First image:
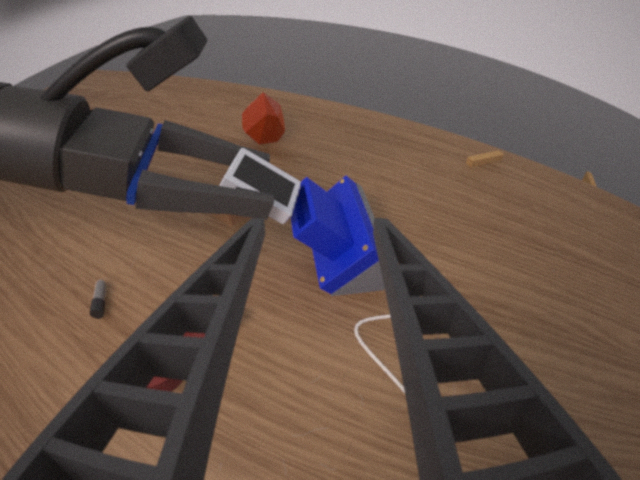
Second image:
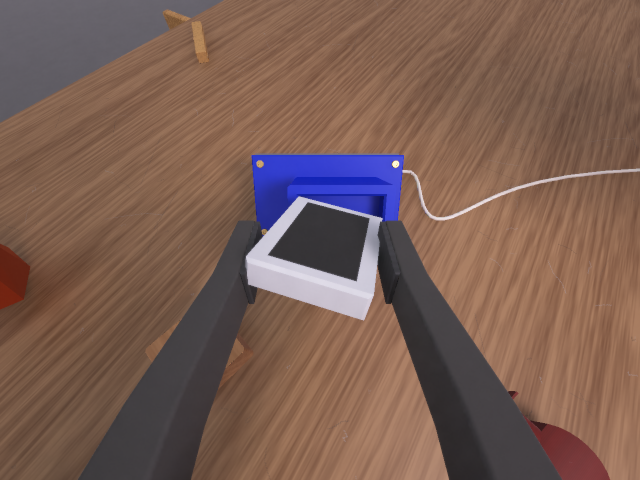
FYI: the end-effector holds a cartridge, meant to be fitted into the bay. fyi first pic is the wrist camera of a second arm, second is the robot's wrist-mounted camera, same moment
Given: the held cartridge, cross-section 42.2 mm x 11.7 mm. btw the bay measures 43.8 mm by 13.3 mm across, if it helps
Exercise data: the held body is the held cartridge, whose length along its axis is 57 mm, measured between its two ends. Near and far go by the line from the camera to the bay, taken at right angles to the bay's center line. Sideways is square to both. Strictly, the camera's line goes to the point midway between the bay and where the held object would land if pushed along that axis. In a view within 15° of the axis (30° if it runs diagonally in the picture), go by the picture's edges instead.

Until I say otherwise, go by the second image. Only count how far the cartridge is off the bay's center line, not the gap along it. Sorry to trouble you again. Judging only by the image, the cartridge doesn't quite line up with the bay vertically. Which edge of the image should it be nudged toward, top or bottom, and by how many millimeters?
Top, 2.6 mm
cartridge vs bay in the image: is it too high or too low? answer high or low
low
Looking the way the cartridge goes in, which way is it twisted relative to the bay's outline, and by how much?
Clockwise, 11°
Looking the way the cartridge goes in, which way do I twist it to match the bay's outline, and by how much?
Counterclockwise, 11°
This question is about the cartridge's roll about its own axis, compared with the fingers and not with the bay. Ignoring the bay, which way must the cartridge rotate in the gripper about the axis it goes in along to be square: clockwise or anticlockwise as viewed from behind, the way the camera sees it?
anticlockwise
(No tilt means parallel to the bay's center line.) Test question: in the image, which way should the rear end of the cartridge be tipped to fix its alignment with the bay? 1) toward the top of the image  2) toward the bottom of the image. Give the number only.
1
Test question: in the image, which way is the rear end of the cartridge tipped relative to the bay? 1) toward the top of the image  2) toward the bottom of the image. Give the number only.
2
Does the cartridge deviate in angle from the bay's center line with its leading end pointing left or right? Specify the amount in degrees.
14° right
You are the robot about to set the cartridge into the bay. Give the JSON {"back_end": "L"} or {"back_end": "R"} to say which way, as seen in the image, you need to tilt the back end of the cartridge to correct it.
{"back_end": "R"}
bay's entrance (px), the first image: (300, 205)
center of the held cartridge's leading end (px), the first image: (293, 202)
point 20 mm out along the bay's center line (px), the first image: (282, 193)
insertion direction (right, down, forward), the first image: [0.67, 0.43, 0.60]
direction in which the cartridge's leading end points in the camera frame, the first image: [0.82, 0.47, 0.32]
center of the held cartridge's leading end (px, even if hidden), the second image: (337, 216)
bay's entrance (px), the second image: (341, 209)
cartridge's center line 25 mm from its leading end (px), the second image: (326, 241)
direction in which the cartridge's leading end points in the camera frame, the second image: [0.24, -0.49, 0.84]
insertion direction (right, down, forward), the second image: [0.00, -0.32, 0.95]
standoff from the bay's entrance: 5.3 mm
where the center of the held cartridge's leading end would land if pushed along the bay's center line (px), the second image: (337, 214)
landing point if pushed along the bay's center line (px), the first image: (298, 206)
